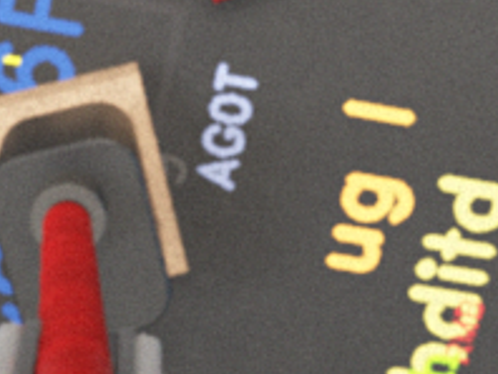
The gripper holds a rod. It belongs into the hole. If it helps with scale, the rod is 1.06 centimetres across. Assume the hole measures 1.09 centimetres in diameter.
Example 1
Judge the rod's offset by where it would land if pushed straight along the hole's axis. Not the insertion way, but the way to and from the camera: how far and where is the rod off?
4.6 mm too close to the camera

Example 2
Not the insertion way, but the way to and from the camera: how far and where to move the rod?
4.6 mm farther from the camera

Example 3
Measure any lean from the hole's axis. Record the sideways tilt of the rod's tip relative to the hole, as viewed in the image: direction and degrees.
Left, 2.3°

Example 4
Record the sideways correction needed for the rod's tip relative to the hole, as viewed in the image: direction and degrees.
Right, 2.3°

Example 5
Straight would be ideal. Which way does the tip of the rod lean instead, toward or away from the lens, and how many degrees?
Away from the lens, 7.2°
